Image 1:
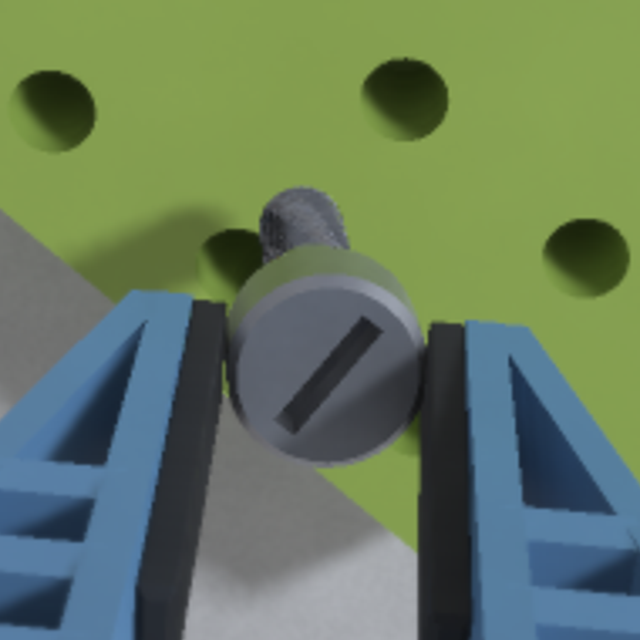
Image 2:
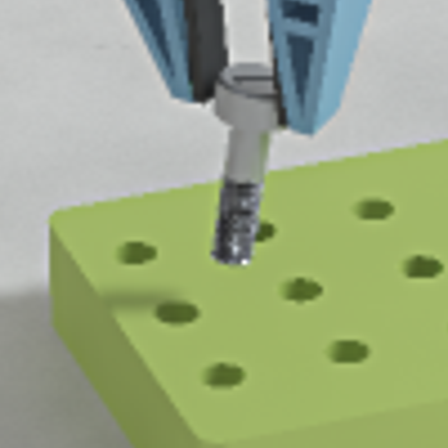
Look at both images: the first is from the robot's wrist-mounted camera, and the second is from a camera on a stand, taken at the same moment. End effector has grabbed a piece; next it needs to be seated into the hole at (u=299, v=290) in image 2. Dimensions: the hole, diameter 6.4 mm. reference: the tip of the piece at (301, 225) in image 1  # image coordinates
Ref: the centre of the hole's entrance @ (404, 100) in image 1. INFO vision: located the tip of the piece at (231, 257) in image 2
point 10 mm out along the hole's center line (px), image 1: (404, 152)
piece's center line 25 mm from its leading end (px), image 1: (325, 359)
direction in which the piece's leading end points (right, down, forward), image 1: [-0.06, -0.15, 0.99]
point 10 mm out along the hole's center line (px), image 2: (299, 227)
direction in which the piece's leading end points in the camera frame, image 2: [-0.13, 0.88, 0.46]
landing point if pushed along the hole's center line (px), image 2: (231, 300)
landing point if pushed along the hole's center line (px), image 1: (305, 186)
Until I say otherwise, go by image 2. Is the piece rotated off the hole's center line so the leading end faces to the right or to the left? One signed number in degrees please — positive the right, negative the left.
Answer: -8.3
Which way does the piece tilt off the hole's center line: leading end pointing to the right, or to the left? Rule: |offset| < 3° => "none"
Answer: left
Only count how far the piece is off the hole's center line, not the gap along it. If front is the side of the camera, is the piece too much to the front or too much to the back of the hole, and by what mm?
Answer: Too much to the front, 3 mm.
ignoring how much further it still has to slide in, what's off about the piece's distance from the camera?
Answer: it's too close
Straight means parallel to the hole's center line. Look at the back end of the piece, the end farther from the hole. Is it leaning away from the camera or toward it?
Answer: Away
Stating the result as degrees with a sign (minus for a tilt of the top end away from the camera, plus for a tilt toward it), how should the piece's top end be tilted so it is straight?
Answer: +3.1°
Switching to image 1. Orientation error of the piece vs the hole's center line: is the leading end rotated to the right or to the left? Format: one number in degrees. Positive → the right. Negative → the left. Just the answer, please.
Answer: -5.6
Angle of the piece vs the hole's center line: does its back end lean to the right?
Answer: yes
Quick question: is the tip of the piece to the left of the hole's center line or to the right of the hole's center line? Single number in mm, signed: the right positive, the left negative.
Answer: -7
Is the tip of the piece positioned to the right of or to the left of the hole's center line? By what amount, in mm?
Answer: left, 7 mm
